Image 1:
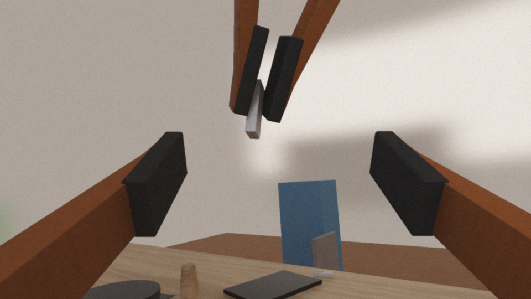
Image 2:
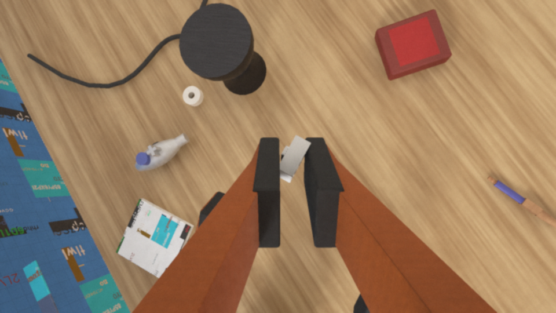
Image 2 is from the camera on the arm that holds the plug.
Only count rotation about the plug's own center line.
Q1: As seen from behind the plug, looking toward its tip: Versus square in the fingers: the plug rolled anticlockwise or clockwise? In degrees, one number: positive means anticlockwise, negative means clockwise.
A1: -29
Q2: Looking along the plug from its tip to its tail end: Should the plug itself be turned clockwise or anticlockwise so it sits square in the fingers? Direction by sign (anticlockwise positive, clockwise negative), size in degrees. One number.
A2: -29
